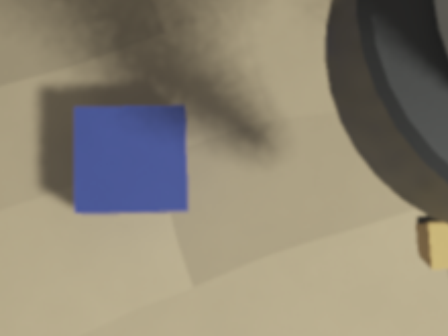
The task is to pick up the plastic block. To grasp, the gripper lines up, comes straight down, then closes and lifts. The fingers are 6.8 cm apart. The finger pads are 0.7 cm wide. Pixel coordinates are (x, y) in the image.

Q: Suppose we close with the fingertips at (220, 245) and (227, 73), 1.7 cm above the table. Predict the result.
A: The fingers miss it, and close on air.
